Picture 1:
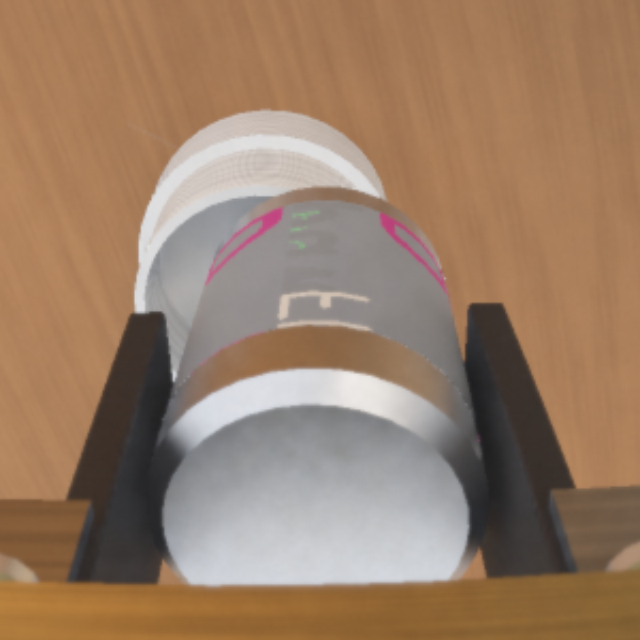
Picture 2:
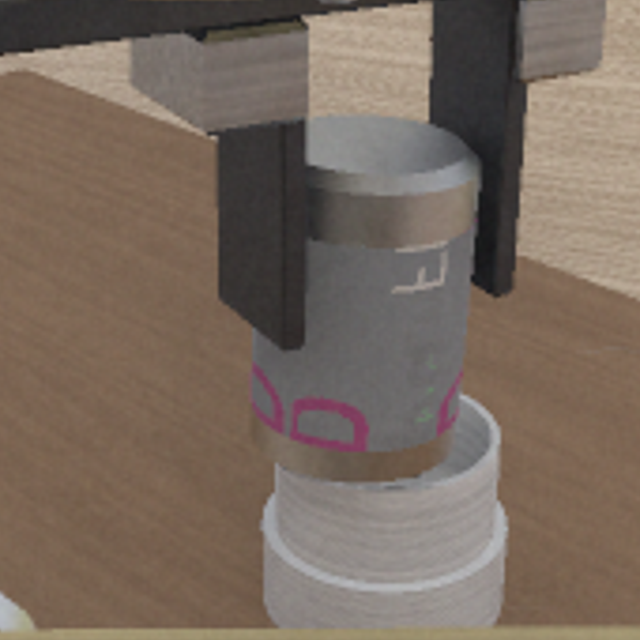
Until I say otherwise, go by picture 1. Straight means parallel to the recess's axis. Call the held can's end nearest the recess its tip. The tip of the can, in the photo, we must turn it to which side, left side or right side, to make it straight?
left
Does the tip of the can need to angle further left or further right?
Further left
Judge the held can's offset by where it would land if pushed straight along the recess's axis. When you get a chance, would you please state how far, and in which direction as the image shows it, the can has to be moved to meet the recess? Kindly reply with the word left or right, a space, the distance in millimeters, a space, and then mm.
left 8 mm
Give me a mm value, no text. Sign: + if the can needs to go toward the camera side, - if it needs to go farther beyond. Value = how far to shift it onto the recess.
-4
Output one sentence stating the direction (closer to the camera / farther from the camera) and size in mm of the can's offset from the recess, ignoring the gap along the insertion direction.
The can is 4 mm closer to the camera.
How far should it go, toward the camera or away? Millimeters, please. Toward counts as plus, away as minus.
-4 mm
